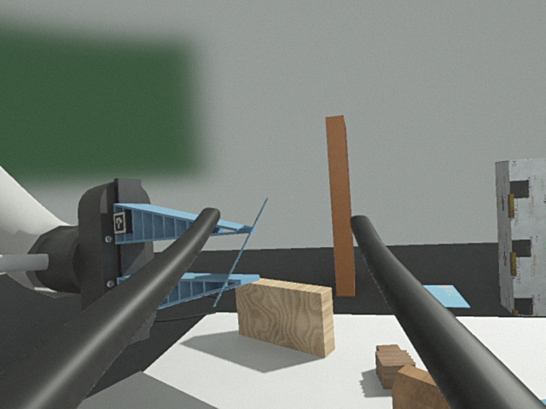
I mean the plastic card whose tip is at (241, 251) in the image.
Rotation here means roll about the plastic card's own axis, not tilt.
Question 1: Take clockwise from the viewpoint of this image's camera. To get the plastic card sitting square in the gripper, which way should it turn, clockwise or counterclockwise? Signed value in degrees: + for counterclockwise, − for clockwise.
31
